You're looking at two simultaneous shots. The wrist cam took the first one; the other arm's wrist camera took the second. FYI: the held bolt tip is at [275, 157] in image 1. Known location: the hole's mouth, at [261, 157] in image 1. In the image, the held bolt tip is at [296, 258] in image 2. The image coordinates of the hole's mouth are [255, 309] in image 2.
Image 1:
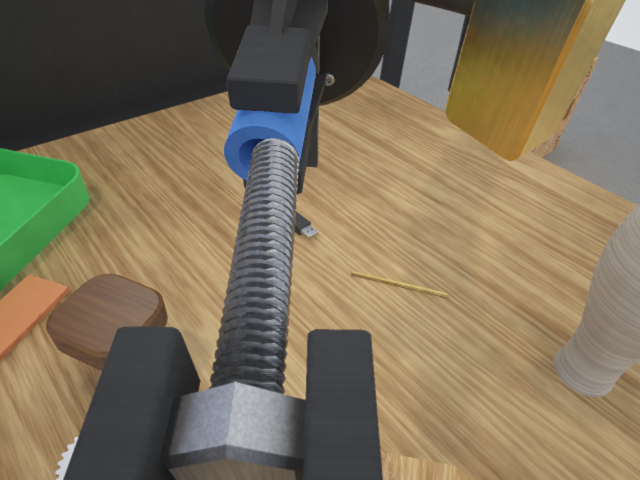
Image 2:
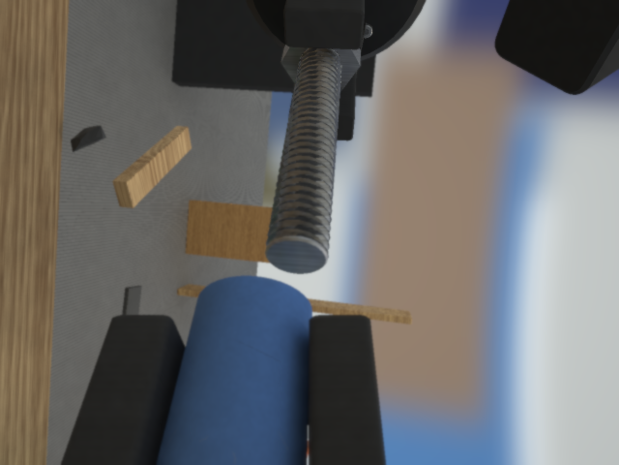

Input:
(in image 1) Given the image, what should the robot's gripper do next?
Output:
Tilt the held bolt's rear end 3.9° to the left and 4.0° further from the camera, pivoting on its leading end. Move the held bolt 3.3 mm to the left and 8.2 mm further from the camera. Then slide it straight in.
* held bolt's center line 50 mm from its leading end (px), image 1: [253, 335]
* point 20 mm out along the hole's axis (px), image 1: [247, 211]
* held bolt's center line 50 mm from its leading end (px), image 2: [316, 93]
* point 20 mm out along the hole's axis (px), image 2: [266, 228]
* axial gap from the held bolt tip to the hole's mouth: 7.8 mm
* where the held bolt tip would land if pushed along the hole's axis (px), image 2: [293, 294]
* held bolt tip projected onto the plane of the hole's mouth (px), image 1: [280, 137]
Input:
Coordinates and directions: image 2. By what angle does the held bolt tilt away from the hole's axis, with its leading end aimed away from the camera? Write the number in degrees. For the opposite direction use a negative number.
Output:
5.1
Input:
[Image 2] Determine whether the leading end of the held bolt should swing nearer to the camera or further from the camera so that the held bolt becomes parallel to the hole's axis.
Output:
nearer
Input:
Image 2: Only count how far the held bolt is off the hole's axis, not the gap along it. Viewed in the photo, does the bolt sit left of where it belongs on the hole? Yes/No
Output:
No
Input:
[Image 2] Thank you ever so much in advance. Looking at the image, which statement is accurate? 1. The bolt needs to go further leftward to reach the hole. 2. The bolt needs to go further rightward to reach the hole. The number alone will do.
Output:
1
